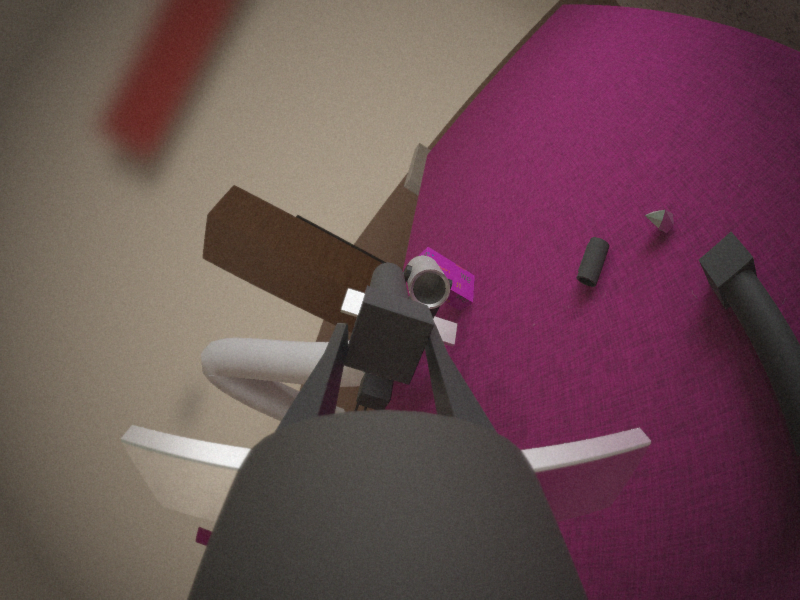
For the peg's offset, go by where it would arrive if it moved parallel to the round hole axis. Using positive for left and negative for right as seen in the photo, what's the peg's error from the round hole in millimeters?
+26.7 mm

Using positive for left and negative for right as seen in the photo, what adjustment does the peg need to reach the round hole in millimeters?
-26.7 mm

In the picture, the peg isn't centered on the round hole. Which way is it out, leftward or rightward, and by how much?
Leftward, 26.7 mm

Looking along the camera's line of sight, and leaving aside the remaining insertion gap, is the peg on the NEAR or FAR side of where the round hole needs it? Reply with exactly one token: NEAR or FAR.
NEAR

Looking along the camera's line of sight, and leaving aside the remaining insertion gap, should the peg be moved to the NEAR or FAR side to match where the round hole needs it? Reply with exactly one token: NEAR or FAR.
FAR

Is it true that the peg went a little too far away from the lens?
No

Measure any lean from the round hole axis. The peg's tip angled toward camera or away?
away
